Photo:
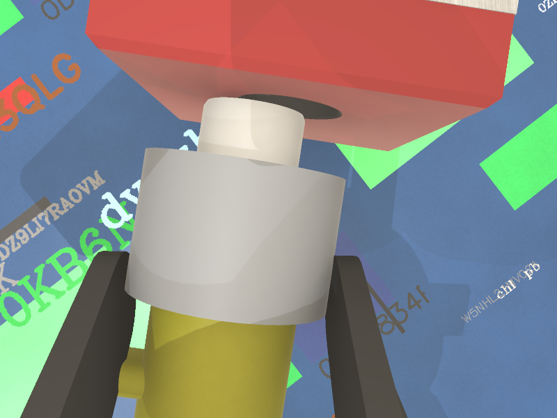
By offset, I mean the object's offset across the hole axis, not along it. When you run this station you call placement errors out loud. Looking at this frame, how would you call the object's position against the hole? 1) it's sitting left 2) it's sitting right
1

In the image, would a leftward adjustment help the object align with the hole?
No
